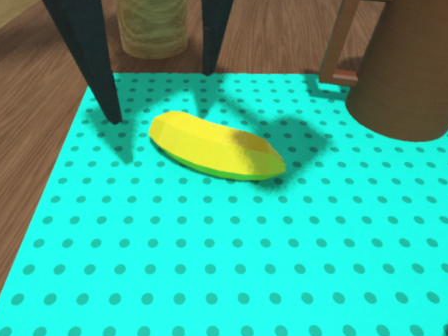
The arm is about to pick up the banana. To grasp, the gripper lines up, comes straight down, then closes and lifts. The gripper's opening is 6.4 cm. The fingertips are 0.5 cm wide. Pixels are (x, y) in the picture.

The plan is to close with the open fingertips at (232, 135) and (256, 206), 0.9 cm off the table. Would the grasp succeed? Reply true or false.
true
